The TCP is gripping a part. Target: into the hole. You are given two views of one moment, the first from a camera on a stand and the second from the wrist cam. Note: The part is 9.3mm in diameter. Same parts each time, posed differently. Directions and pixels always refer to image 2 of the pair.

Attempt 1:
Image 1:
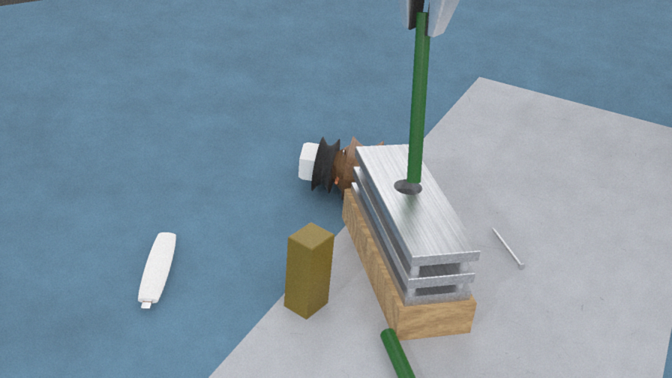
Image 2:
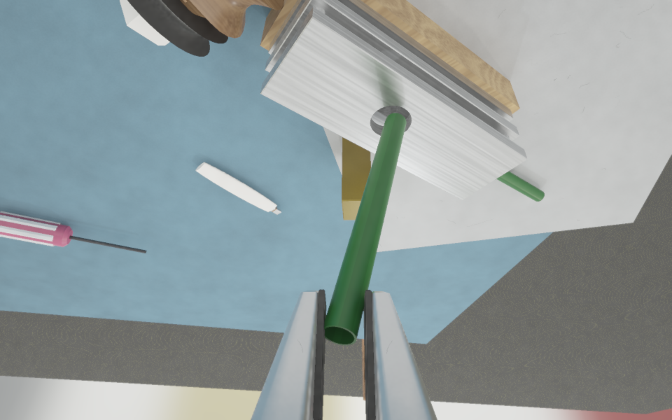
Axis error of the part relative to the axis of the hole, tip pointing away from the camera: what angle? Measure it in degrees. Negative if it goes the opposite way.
13
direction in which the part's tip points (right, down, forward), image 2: [0.24, -0.67, 0.71]

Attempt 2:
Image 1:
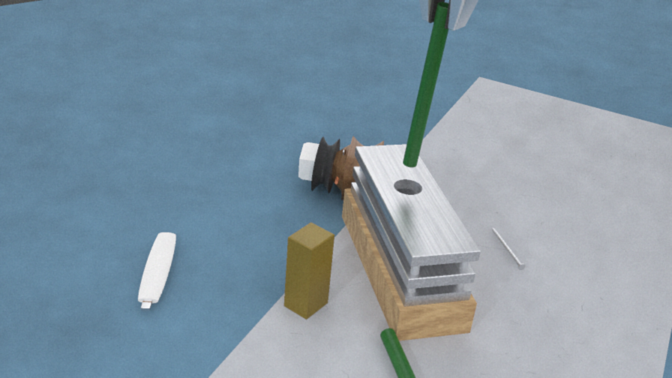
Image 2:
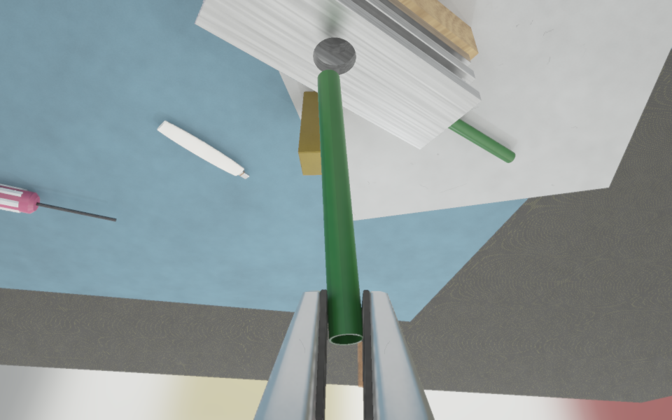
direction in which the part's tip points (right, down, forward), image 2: [-0.05, -0.82, 0.57]
